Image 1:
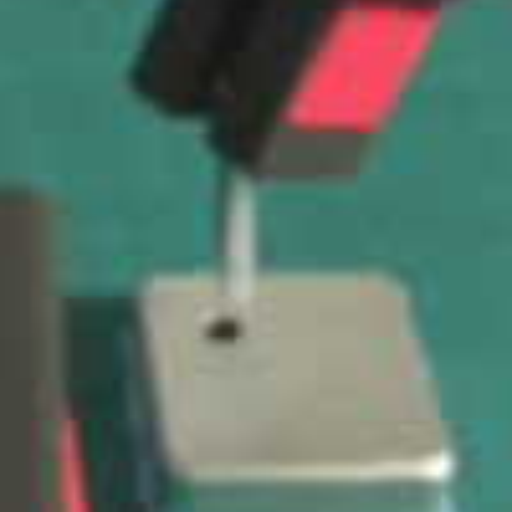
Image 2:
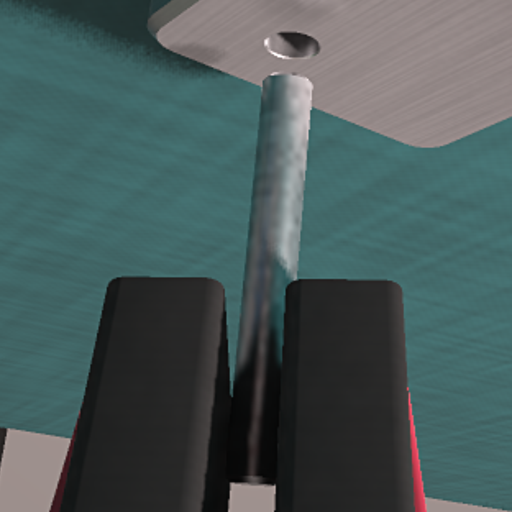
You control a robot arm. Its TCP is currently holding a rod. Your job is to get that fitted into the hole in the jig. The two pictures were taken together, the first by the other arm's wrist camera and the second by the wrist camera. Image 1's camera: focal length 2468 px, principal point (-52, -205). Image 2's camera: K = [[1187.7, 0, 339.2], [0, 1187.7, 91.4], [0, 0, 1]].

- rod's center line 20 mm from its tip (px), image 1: (234, 181)
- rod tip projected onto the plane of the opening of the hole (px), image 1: (232, 323)
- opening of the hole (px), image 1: (221, 328)
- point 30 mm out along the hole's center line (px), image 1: (236, 147)
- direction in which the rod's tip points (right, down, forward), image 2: [0.07, -0.93, 0.36]
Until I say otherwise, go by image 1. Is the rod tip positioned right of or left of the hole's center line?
right
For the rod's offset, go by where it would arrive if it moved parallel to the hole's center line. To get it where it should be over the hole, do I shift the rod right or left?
left
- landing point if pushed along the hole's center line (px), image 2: (292, 36)
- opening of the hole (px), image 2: (292, 46)
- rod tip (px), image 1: (234, 295)
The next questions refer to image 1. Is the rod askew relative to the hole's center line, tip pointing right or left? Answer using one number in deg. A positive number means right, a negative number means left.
3.7
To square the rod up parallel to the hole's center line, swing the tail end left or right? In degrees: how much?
right, 3.7°
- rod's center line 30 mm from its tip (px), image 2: (259, 399)
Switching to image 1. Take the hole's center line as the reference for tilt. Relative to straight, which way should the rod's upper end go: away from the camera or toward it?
Its upper end should go away from the camera.
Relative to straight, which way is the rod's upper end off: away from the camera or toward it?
Its upper end is off toward the camera.
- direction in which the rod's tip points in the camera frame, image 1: [0.06, 0.85, 0.52]
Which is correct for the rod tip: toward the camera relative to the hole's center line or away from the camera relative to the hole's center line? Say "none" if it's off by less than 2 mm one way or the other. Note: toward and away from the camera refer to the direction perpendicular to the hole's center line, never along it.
none
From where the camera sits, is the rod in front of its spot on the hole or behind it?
behind
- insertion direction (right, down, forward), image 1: [-0.01, 0.88, 0.47]
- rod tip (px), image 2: (288, 78)
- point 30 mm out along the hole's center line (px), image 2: (263, 344)
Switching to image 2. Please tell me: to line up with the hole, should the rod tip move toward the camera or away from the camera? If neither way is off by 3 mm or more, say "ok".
ok
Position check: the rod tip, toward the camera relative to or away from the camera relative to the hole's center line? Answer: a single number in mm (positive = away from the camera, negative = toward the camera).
-2
